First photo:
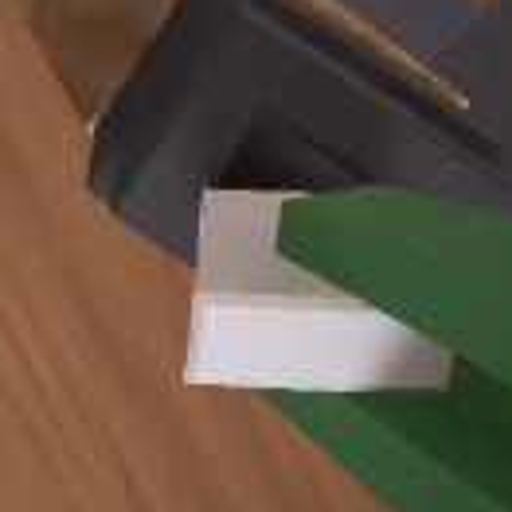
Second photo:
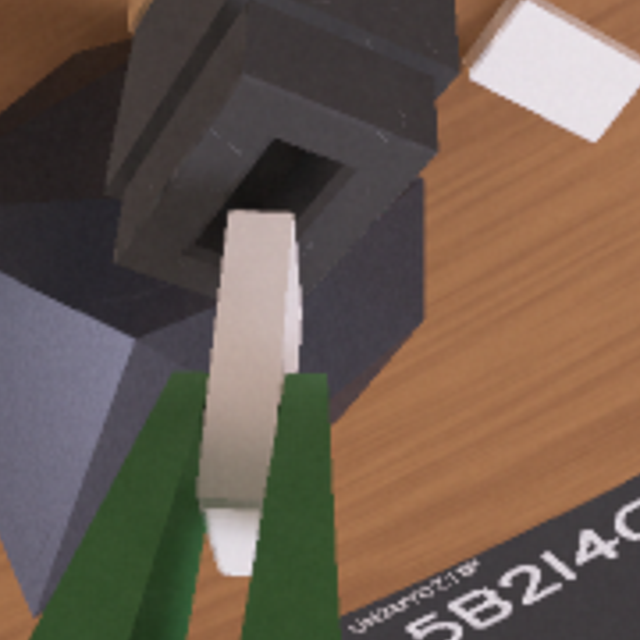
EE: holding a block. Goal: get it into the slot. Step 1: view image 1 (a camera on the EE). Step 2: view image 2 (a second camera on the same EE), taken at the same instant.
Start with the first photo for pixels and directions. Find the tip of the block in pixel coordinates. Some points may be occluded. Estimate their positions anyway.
x=300, y=227
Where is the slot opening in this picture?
x=323, y=211
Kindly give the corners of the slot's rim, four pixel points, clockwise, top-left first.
x=262, y=117, x=430, y=228, x=379, y=301, x=213, y=191
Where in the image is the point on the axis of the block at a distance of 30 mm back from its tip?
x=322, y=338
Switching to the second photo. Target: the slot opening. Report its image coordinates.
x=264, y=213
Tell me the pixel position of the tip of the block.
x=267, y=259
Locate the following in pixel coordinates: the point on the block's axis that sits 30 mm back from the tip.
x=243, y=525
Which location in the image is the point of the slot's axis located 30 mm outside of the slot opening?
x=248, y=466
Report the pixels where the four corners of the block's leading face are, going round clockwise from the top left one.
x=236, y=210, x=287, y=211, x=295, y=304, x=250, y=302
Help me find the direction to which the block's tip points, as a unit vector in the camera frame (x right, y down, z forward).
[0.03, -0.76, 0.65]
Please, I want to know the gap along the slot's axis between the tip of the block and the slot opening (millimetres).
4 mm
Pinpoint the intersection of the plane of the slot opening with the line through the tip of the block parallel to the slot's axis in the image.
x=269, y=229
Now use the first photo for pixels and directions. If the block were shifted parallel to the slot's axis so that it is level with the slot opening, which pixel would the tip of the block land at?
x=295, y=214
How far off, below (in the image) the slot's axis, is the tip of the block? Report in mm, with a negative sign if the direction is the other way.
0
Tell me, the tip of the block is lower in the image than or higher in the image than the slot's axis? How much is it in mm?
0 mm
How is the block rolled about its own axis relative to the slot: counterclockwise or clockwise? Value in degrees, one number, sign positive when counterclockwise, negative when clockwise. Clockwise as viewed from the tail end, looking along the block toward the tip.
30
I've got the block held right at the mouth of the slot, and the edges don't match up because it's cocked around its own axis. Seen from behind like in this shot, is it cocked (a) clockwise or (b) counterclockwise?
b
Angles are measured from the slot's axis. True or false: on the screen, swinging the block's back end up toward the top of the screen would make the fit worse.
True
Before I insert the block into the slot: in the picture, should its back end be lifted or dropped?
Dropped
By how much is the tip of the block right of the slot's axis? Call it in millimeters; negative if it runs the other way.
-3
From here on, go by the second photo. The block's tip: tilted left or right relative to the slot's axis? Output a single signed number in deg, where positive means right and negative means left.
1
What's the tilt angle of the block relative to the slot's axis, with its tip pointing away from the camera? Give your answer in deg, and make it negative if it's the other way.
-3
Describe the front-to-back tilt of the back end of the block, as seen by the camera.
Leaning away from the camera
